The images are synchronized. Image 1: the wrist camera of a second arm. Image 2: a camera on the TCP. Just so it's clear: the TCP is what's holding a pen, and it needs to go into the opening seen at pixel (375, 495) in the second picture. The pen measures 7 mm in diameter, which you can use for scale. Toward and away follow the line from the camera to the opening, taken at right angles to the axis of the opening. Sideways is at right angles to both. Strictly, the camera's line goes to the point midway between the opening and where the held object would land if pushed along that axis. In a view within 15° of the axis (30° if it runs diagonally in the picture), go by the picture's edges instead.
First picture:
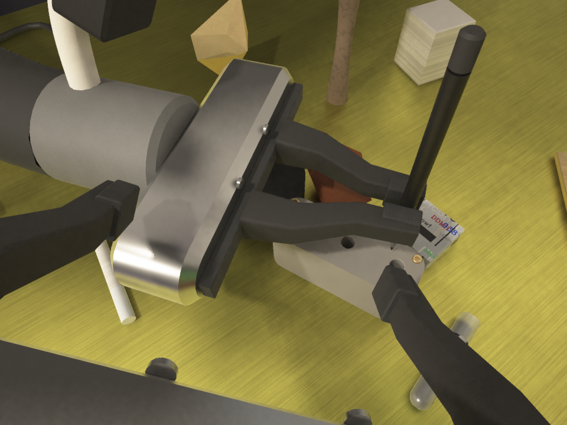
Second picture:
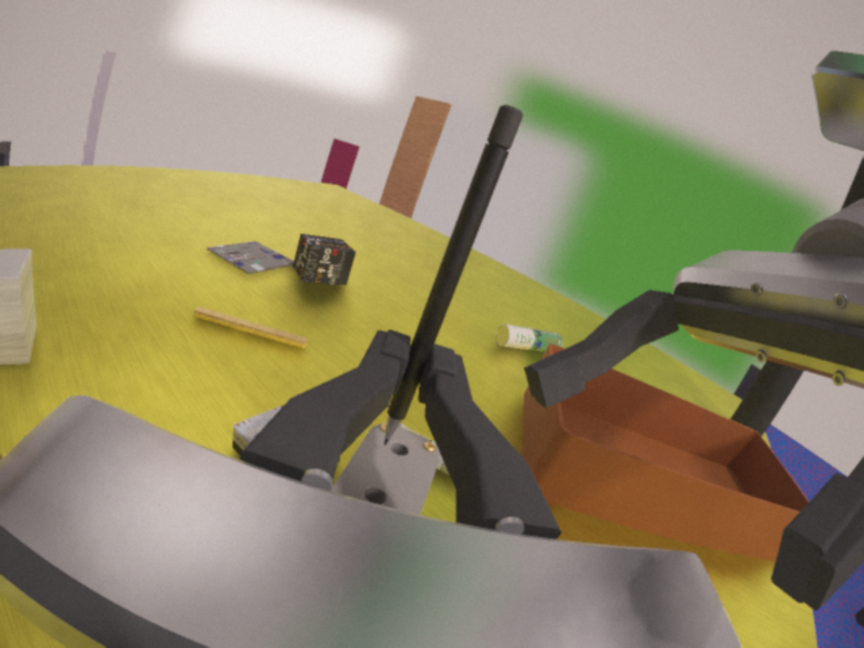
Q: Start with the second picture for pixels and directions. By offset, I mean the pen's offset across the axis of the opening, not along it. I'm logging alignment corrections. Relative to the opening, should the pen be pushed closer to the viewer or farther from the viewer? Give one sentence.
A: It should be pushed closer to the viewer.
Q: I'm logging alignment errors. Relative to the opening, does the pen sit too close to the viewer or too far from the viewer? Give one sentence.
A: It sits too far from the viewer.
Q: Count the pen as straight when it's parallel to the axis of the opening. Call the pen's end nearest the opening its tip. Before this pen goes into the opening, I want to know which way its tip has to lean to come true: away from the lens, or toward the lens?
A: Toward the lens
